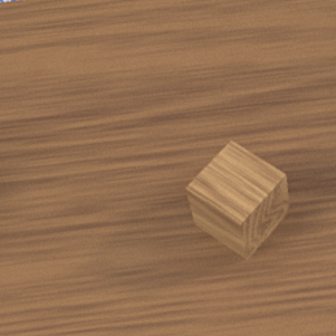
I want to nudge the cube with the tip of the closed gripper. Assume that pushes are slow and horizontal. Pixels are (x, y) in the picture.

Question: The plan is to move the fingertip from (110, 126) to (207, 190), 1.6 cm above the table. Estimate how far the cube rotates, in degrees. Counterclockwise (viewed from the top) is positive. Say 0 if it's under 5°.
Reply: 14
